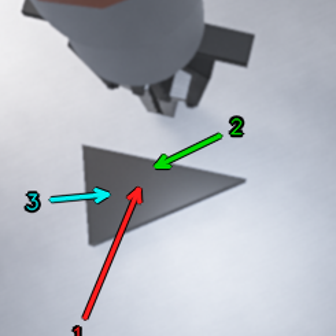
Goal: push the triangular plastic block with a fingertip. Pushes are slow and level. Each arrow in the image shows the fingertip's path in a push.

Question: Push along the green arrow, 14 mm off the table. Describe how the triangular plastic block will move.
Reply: It slides along with almost no turn.
